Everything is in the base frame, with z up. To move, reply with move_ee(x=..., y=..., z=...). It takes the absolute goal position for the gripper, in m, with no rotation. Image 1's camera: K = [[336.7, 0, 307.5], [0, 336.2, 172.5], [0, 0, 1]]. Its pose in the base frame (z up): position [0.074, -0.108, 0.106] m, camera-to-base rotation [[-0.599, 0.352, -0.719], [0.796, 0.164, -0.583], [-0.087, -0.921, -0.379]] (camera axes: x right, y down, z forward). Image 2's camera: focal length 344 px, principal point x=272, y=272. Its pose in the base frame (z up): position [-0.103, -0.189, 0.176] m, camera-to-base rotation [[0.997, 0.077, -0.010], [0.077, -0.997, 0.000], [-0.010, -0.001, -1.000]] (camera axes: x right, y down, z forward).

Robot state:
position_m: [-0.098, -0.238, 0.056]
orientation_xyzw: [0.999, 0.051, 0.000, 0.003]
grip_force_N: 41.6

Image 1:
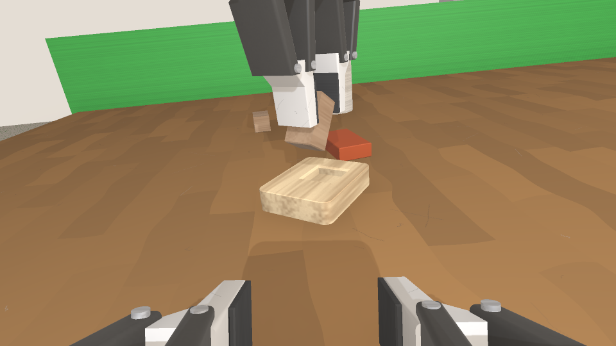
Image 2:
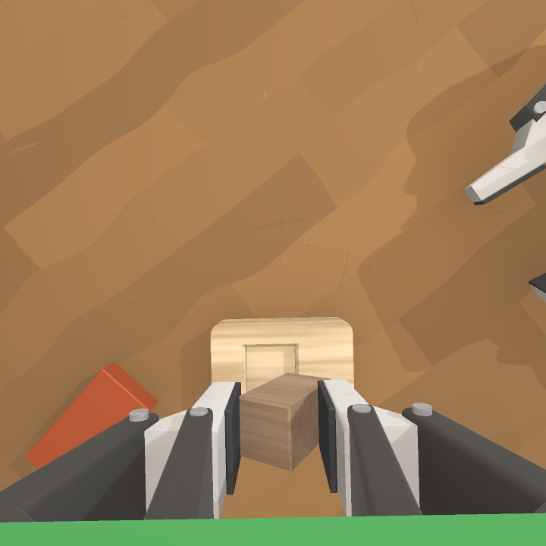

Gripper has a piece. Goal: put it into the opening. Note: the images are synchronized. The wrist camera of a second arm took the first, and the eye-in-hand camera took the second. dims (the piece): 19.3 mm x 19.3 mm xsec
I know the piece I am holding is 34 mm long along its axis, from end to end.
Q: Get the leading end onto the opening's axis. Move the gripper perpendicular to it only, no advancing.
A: move_ee(x=-0.114, y=-0.235, z=0.056)
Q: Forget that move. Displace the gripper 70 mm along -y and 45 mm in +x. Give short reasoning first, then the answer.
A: Now at [-0.098, -0.238, 0.056]
Move by [0.045, -0.070, 0.000]
x: -0.098 + 0.045 = -0.053
y: -0.238 - 0.070 = -0.308
z: 0.056 + 0.000 = 0.056
=> move_ee(x=-0.053, y=-0.308, z=0.056)
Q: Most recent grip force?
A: 41.6 N
